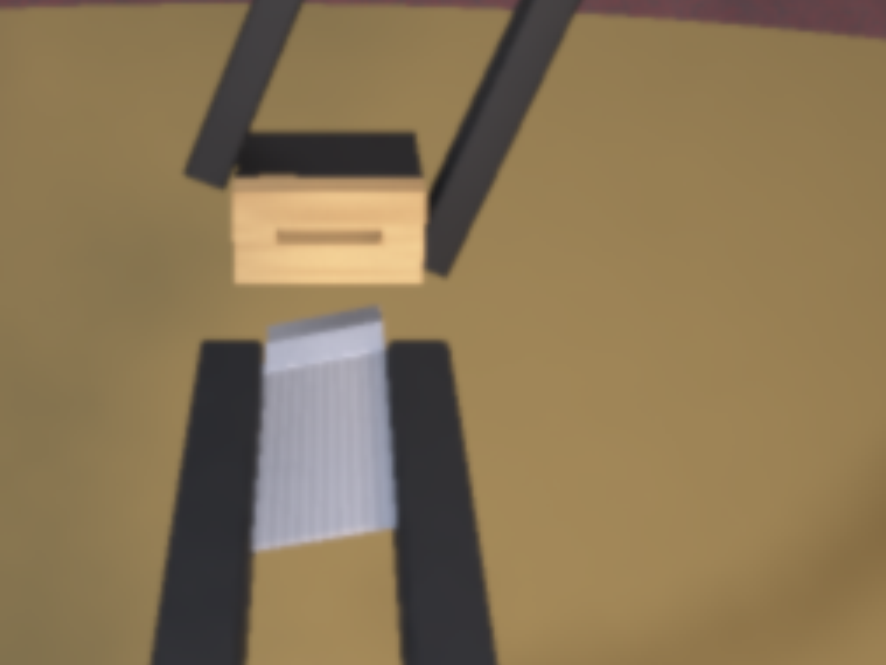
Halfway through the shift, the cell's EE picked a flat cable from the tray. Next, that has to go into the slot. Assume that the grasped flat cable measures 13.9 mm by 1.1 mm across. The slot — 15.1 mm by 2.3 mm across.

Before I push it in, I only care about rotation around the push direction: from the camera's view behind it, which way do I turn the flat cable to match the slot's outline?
Clockwise

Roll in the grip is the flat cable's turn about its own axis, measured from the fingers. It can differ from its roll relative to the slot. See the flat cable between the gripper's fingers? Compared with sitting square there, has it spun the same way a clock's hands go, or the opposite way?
It has spun the opposite way to a clock's hands, by 13°.

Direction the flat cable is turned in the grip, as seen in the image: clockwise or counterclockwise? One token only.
counterclockwise

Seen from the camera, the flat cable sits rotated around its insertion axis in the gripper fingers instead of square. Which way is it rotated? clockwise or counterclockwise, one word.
counterclockwise

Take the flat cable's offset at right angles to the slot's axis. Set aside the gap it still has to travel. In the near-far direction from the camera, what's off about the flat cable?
It's too near the camera.

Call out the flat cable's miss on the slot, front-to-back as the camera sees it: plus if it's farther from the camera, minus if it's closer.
-4.1 mm

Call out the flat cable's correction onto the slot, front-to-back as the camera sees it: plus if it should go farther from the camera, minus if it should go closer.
+4.1 mm
